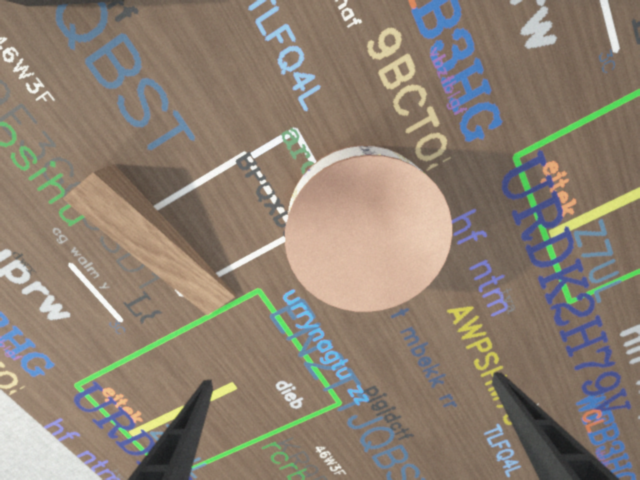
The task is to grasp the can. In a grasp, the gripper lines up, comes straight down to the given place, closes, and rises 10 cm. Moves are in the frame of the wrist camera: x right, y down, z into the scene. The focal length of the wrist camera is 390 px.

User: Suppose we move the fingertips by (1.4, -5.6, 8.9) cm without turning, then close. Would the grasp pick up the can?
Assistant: Yes

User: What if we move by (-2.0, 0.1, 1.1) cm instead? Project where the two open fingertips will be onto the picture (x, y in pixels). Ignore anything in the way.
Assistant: (165, 376) and (424, 369)

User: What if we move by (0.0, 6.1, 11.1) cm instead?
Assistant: (262, 417) and (413, 413)
